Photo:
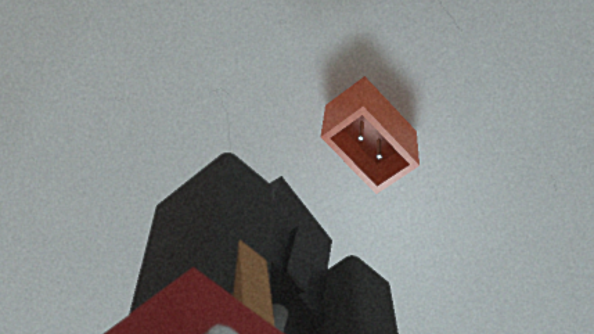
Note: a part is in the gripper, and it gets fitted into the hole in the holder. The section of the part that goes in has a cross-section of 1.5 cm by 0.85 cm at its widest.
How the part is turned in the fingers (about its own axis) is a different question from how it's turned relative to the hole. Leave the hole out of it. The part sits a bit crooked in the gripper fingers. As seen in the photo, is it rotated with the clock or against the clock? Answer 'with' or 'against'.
with
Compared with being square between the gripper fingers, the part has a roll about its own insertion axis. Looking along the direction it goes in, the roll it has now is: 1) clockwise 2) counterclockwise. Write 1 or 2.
1
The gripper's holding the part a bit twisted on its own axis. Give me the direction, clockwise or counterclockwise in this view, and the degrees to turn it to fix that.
Counterclockwise, 5°
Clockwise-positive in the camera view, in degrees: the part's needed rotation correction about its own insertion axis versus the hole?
-5°
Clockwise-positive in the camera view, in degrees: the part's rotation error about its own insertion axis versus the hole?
5°
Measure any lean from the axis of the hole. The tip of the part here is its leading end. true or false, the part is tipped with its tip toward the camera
false
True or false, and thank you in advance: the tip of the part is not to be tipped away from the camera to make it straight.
True
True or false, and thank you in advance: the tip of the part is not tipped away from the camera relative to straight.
False
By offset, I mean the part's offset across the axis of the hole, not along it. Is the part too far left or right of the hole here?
left
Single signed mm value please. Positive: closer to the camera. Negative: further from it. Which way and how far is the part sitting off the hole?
2.4
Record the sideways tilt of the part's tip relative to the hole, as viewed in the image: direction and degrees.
Right, 2°
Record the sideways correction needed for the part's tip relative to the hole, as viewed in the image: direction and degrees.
Left, 2°
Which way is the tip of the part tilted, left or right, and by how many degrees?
Right, 2 degrees
